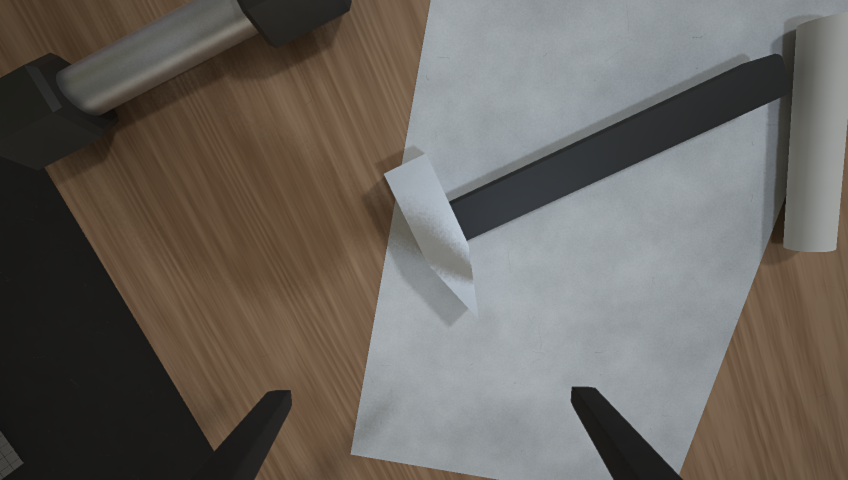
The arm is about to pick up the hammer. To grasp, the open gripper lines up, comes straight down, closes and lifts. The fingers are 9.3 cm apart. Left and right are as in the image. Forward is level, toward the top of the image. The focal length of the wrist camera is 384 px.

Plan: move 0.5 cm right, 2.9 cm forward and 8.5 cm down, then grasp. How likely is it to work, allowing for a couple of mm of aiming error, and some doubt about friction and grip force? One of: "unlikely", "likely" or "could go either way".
unlikely

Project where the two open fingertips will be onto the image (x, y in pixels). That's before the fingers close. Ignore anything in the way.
[352, 253] and [526, 251]

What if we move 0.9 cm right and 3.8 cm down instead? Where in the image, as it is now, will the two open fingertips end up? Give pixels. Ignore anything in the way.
[341, 344] and [558, 341]

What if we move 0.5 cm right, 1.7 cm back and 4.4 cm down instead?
[339, 372] and [544, 369]
